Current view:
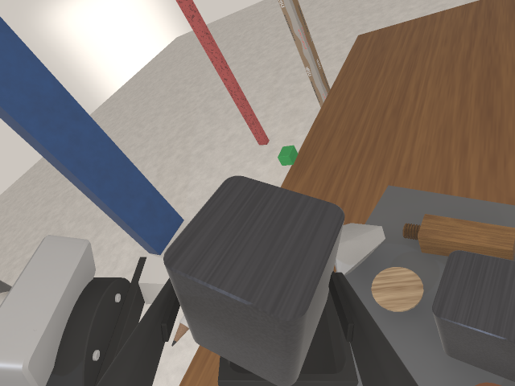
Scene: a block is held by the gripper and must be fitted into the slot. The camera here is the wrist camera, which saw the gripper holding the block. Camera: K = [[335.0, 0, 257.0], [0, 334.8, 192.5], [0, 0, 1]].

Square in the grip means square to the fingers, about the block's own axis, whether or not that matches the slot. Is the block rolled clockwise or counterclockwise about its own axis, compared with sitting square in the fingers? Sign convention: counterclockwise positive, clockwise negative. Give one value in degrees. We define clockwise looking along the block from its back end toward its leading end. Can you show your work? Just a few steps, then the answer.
Across its leading end, its midline runs from (217, 293) to (311, 335)
Square in the fingers, that would run from (210, 314) to (314, 312)
So it's rolled about 26° clockwise
=> -26
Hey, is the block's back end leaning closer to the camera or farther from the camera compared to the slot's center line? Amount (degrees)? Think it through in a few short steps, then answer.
Leading end at (262, 313)
50 mm back along its center line: (259, 258)
If it were straight, that would be at (265, 250)
The difference has a component of 8.4 px closer to the camera
At about 1.75 px/mm, that's 8.4 / 1.75 = 4.8 mm
Its back end leans asin(4.8 / 50) = 6° that way, so its leading end points farther from the camera
=> 6° closer
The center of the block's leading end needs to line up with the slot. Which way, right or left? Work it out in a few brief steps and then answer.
Leading end at (262, 313), slot at (284, 317)
Gap along the axis ≈ 3.2 mm
Pushed straight in, it lands at (262, 316)
Its miss has a component of 21.9 px left
Scale that way ≈ 1.86 px/mm
Offset = 21.9 / 1.86 = 11.8 mm
=> right
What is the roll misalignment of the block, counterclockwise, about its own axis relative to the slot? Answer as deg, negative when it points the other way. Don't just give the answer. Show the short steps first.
Across its leading end, its midline runs from (217, 293) to (311, 335)
Matched to the slot, that would run from (210, 314) to (314, 312)
So it's rolled about 26° clockwise
=> -26
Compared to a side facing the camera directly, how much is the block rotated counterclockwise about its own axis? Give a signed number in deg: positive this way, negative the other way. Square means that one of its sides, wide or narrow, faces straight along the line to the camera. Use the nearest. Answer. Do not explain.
-28
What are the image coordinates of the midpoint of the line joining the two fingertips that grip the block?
(257, 278)
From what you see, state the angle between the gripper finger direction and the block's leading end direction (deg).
67
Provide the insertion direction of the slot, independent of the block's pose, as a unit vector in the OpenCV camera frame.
[-0.02, 0.78, 0.62]
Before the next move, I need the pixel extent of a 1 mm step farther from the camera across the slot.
1.7
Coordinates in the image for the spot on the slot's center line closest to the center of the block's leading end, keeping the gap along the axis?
(284, 314)
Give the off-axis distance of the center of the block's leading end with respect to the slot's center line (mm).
11.8
